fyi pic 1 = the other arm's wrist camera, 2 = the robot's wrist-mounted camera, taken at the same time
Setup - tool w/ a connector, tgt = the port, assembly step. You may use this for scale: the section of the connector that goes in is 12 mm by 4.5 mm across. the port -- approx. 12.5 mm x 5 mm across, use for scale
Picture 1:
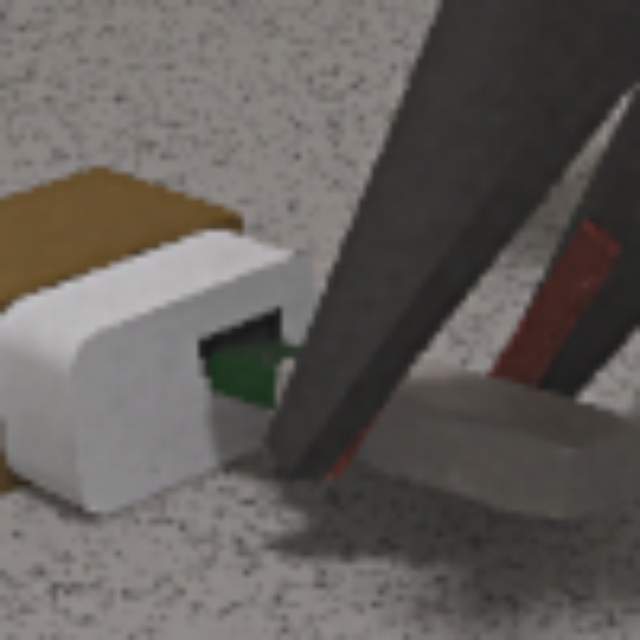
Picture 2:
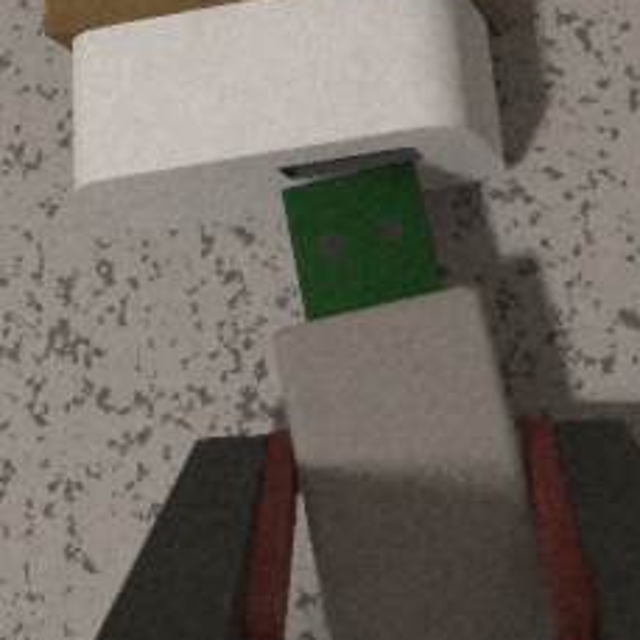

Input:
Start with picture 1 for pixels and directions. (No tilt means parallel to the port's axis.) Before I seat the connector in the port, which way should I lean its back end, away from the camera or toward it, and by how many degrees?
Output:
Toward the camera, by 6 degrees.
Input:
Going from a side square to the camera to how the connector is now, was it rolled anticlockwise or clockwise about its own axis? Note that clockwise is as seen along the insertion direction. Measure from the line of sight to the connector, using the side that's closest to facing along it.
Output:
anticlockwise
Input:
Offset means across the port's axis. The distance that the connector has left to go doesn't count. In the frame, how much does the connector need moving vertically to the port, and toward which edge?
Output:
2.3 mm, toward the top edge
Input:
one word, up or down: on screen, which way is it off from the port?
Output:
down
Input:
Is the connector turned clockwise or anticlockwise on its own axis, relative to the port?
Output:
clockwise
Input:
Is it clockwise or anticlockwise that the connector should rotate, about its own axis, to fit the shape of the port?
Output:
anticlockwise
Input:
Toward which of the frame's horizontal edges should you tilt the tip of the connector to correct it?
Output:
Toward the top edge
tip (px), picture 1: (242, 364)
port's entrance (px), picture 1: (241, 342)
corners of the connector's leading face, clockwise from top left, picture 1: (208, 351), (278, 339), (274, 377), (204, 390)
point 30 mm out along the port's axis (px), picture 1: (430, 416)
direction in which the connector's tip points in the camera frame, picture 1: [-0.75, -0.16, 0.64]
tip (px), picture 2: (348, 180)
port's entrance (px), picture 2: (351, 163)
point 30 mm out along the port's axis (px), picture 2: (384, 533)
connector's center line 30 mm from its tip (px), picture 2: (425, 539)
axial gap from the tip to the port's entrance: 0.9 mm
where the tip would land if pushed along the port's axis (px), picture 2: (347, 170)
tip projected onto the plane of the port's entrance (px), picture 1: (236, 362)
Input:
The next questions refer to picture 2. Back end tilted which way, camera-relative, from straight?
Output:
Toward the camera.
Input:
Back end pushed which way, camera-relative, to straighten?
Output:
Away from the camera.
